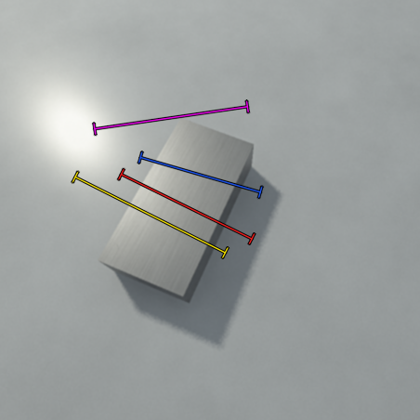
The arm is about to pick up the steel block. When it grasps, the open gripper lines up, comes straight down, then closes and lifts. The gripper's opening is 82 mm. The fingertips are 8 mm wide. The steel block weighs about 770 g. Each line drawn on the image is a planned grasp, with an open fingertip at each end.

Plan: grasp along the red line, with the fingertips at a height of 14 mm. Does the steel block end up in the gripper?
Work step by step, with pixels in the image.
Open fingertips: (121, 174) and (251, 238)
Way in: clear.
The fingers overlap it by 10 mm from their tips.
Width at the pads: 45 mm
Once gripped, the pads press on it about 5° from head-on.
Weight: about 770 g
Center of mass: (184, 207), 1 mm horizontally from the middle of where it's gripped
The pads can hold that.
Answer: Yes.
